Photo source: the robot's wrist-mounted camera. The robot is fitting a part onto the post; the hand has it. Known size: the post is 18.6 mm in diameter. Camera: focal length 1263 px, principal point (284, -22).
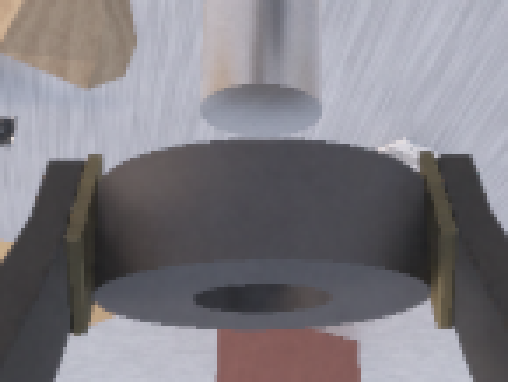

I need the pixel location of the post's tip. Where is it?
(261, 111)
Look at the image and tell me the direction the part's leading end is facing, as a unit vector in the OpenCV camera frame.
[-0.02, -0.90, 0.43]
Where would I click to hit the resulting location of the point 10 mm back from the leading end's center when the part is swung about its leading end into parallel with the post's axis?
(260, 256)
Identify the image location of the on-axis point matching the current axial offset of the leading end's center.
(259, 193)
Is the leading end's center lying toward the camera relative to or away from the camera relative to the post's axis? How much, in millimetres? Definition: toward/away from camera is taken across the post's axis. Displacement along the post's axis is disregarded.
Toward, 1.7 mm
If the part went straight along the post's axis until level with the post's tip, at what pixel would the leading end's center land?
(262, 106)
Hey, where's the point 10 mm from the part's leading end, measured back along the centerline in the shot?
(261, 258)
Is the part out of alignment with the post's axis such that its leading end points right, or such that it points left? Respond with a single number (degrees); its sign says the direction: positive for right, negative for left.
-1.4
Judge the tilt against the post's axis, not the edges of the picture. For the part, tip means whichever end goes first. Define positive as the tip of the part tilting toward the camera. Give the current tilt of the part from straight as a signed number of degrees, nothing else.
5.8
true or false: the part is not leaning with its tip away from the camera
true
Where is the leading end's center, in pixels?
(261, 189)
